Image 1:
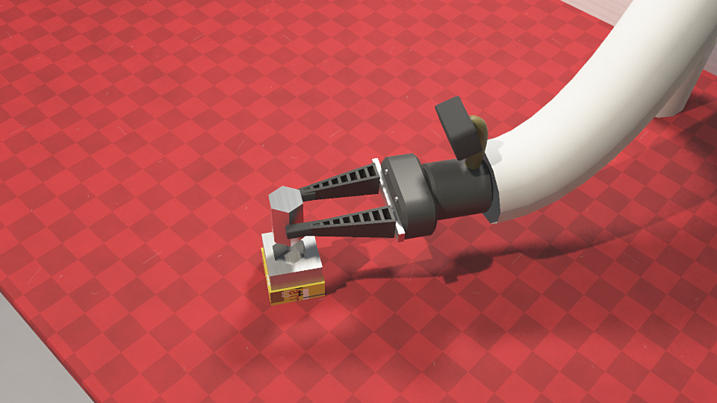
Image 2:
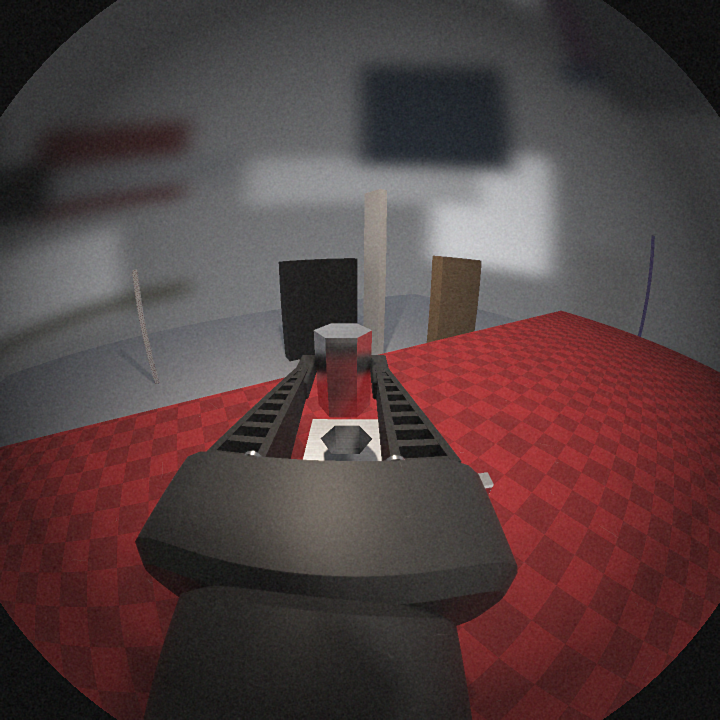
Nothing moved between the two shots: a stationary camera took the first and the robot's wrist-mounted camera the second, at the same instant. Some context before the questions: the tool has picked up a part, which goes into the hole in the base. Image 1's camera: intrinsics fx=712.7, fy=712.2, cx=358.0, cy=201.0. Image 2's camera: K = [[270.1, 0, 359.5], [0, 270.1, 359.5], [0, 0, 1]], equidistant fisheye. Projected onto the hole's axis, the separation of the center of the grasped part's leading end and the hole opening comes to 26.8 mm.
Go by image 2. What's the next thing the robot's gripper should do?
It's lined up and straight, so slide it straight in.
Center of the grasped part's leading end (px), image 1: [287, 233]
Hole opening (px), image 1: [289, 250]
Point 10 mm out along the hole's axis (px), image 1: [288, 243]
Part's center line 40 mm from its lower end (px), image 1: [285, 204]
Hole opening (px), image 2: [346, 438]
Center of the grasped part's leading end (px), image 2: [344, 404]
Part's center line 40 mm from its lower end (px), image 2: [342, 342]
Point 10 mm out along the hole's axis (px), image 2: [346, 426]
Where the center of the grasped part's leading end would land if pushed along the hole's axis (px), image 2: [345, 438]
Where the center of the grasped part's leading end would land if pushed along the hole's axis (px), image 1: [289, 251]
